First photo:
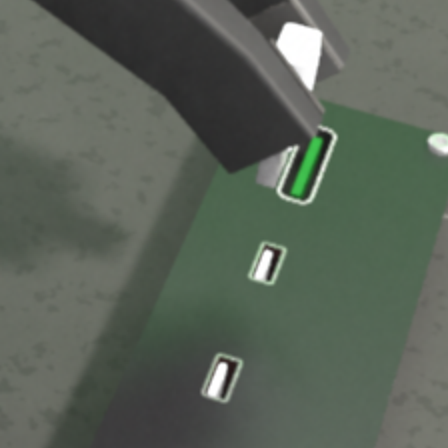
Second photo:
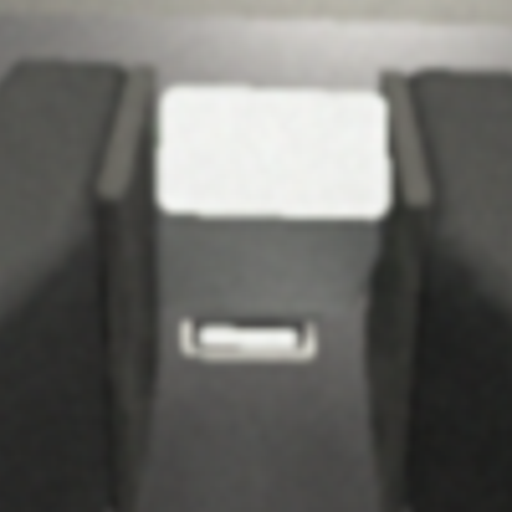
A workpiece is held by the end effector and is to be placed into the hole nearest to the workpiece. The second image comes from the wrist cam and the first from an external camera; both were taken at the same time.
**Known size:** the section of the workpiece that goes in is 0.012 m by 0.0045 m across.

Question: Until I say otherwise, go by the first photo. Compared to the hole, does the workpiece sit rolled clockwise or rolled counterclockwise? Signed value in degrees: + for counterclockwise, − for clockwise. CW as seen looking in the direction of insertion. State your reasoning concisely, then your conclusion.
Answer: Across its leading end, its midline runs from (261, 166) to (281, 172)
Matched to the hole, that would run from (261, 166) to (281, 172)
So it's rolled about 0°
Answer: 0

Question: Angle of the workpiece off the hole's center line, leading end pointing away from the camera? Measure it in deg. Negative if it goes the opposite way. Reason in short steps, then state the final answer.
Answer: If it were straight, the workpiece would be seen about 51° from end-on
It's seen about 50° from end-on
Its tail end leans 51 - 50 = 1° towards the camera, so its leading end points away from the camera
Answer: 1

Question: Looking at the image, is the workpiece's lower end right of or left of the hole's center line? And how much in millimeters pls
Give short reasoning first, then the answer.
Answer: Leading end at (271, 169), hole at (267, 263)
Gap along the axis ≈ 27.1 mm
Pushed straight in, it lands at (252, 258)
Its miss has a component of 15.5 px left
Scale that way ≈ 4.34 px/mm
Offset = 15.5 / 4.34 = 3.6 mm
Answer: 3.6 mm left

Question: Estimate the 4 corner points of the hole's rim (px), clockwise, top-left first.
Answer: (264, 243), (284, 249), (271, 283), (250, 277)

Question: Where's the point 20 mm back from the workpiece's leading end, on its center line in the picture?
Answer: (285, 100)

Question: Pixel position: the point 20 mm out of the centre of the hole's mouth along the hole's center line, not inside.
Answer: (281, 198)

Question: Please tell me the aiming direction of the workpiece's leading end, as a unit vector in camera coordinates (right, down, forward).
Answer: [-0.13, 0.75, 0.65]

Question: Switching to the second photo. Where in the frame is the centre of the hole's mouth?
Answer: (249, 328)

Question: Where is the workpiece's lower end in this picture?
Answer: (252, 297)

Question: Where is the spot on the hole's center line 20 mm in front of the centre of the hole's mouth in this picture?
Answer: (252, 278)

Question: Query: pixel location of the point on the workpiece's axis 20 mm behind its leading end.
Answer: (263, 227)

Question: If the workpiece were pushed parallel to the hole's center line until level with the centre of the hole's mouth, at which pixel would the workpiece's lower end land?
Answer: (248, 362)
